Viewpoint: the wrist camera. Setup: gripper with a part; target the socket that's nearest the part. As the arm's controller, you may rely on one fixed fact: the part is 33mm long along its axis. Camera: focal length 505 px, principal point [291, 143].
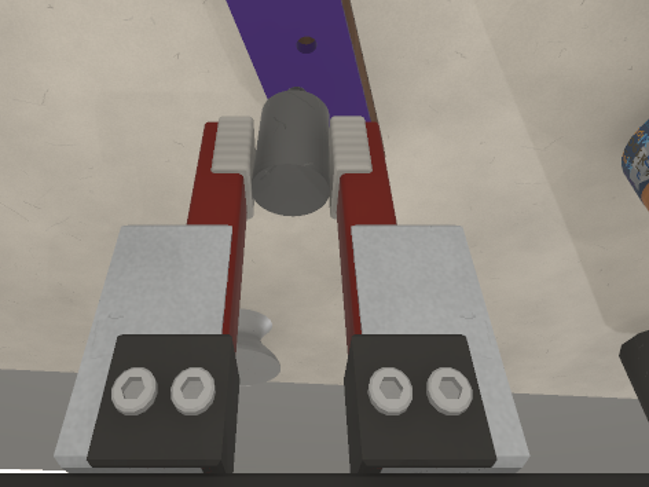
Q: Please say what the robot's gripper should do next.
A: Swing the part's tail end 3° right, pivoting on its tip. Move the part 3.0 mm right and 0.8 mm towards the camera. Then slide it straight in.
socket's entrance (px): [306, 45]
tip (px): [296, 95]
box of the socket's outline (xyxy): [296, 36, 316, 53]
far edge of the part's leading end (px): [297, 103]
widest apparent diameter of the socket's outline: 21 px
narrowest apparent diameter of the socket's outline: 17 px
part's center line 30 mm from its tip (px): [290, 181]
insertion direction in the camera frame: [0.00, -0.70, 0.71]
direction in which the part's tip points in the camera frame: [0.05, -0.69, 0.72]
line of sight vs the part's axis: 38°
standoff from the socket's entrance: 21.5 mm
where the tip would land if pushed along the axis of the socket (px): [296, 47]
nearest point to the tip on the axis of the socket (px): [308, 92]
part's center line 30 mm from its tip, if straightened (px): [297, 183]
